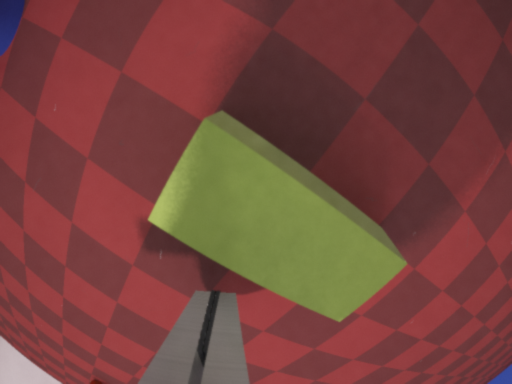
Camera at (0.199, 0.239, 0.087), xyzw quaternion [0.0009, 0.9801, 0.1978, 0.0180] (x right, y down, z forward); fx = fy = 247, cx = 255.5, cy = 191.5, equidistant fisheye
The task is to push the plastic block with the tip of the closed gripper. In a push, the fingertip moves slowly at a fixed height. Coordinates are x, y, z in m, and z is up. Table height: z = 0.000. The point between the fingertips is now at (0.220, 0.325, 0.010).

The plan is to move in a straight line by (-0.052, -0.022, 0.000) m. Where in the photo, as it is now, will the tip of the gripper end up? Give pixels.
(338, 264)

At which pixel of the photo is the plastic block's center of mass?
(287, 227)

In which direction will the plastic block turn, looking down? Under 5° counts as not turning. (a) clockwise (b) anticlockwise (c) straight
b

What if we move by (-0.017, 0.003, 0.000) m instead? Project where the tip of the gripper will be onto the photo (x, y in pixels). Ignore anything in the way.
(254, 306)

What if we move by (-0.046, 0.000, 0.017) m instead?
(323, 330)
